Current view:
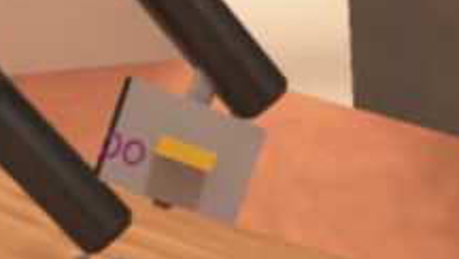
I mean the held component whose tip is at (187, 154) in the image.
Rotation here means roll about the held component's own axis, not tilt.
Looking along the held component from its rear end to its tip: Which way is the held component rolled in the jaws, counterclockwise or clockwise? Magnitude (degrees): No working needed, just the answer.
clockwise, 30°
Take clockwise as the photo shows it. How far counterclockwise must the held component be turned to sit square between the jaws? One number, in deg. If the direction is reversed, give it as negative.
-30
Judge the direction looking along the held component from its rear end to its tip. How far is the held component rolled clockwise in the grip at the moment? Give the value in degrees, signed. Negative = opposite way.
30
